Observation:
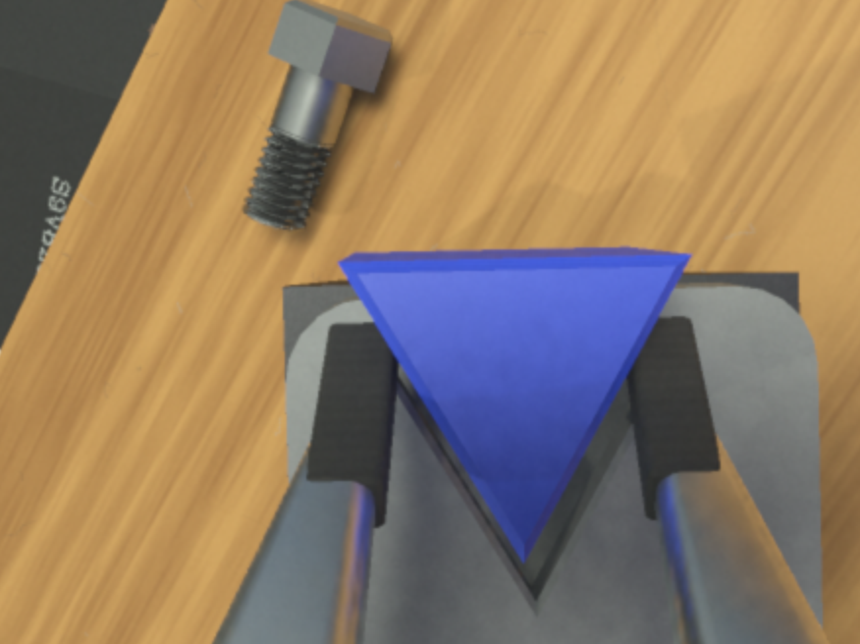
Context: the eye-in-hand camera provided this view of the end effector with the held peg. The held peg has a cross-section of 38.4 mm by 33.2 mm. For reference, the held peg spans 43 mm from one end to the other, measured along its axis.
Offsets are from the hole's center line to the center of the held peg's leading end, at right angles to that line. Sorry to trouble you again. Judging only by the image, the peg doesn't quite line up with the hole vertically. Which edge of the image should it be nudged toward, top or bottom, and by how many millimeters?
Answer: Bottom, 15 mm
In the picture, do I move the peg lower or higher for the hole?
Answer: Move it lower in the picture.
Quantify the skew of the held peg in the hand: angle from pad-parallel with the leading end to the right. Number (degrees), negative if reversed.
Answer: -4
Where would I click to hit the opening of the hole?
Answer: (532, 427)
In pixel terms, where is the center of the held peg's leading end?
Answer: (494, 327)
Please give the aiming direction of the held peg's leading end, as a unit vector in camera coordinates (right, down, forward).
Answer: [-0.13, -0.03, 0.99]
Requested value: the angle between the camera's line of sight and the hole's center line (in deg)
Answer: 11°
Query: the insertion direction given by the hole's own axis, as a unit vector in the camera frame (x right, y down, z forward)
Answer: [-0.13, -0.03, 0.99]
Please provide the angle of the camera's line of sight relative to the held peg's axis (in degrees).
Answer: 6°
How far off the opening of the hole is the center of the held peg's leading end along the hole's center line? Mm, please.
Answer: Can't tell exactly when looking along the axis: about 0 to 13 mm. A side view would settle it.
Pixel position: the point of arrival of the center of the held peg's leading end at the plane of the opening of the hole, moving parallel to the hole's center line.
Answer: (493, 326)
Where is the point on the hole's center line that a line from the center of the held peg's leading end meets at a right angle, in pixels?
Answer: (534, 430)
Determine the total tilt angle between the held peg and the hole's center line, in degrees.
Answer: 0°
